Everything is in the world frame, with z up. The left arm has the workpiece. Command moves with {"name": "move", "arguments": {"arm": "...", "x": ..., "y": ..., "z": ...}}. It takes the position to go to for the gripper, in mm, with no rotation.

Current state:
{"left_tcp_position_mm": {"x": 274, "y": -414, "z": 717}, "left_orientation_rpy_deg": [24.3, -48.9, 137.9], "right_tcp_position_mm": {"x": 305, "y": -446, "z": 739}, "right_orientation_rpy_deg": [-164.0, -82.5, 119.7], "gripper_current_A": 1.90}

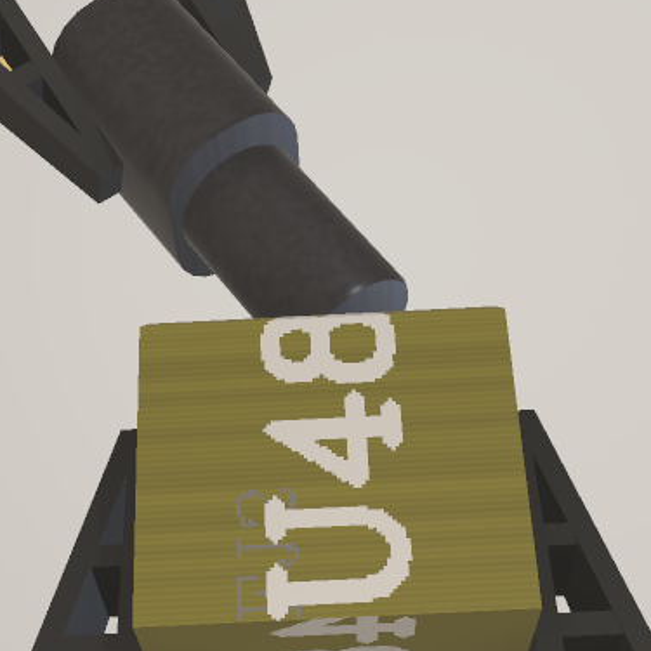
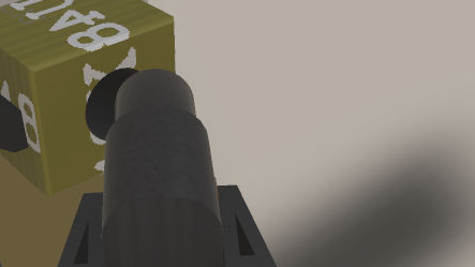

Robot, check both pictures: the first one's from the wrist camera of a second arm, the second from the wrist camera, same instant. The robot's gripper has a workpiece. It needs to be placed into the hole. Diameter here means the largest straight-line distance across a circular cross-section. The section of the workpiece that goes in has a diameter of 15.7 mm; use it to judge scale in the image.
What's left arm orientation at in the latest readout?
[24.3, -48.9, 137.9]
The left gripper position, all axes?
{"x": 274, "y": -414, "z": 717}
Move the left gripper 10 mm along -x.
{"name": "move", "arguments": {"arm": "left", "x": 264, "y": -414, "z": 717}}
